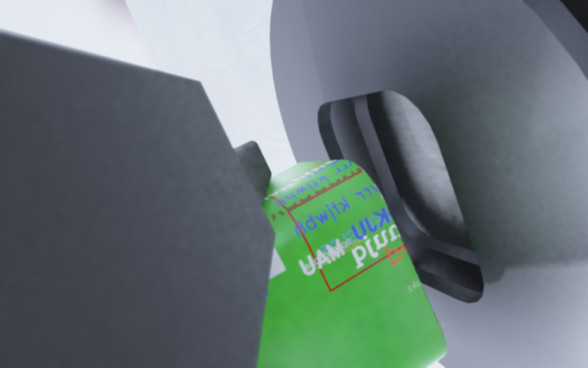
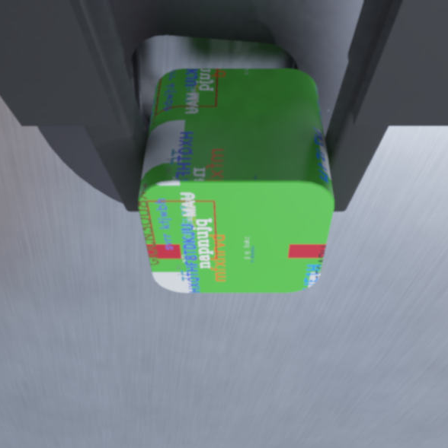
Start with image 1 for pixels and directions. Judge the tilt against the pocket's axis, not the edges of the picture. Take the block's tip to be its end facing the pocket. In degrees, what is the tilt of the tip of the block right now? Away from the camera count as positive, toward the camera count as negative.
-2°
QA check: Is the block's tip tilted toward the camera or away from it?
The tip is tilted 2° toward the camera.
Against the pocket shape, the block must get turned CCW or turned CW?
CW
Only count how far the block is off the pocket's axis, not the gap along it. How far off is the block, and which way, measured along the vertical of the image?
9 mm toward the bottom
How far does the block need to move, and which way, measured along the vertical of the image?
9 mm toward the top
